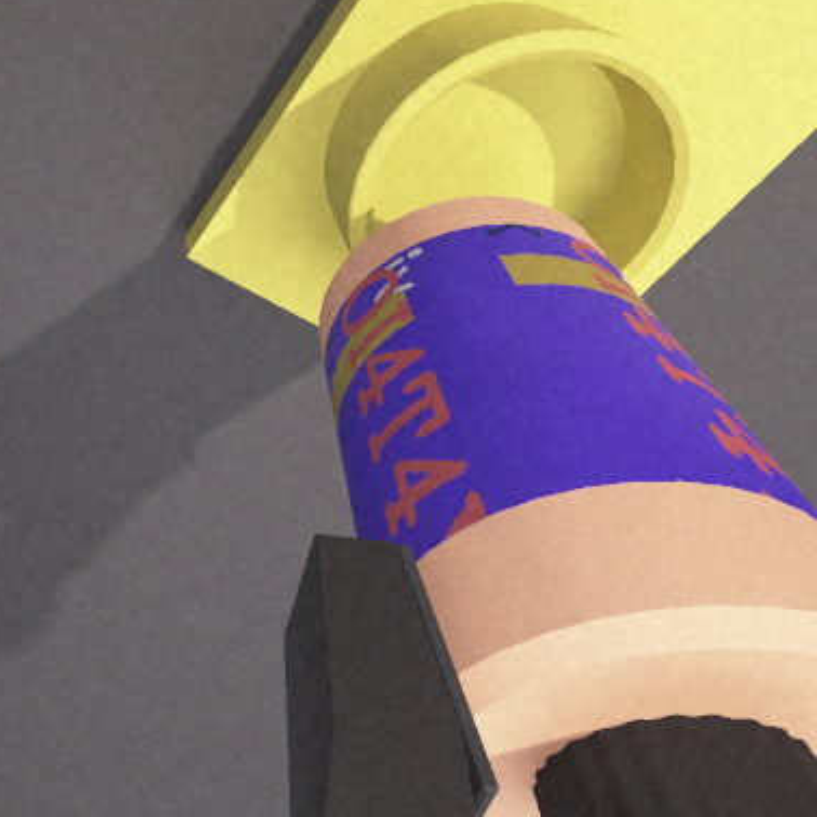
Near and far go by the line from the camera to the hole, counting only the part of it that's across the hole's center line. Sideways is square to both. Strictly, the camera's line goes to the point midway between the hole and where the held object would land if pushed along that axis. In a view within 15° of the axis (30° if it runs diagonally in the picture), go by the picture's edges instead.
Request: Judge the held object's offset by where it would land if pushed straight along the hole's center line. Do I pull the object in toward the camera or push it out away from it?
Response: Pull it in toward the camera, 6.1 mm.

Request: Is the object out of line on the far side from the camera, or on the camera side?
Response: On the far side from the camera, 6.1 mm.

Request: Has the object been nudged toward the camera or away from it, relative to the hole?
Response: Away from it

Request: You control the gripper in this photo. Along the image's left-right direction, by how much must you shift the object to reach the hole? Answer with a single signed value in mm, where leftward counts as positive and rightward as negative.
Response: -16.6 mm

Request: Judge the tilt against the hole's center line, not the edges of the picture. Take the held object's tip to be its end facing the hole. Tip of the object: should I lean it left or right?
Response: Left.

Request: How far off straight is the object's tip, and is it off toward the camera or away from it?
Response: 2°, toward the camera

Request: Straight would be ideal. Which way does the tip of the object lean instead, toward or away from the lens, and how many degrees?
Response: Toward the lens, 2°

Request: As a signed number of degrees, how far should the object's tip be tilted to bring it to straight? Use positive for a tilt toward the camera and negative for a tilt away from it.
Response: -2°
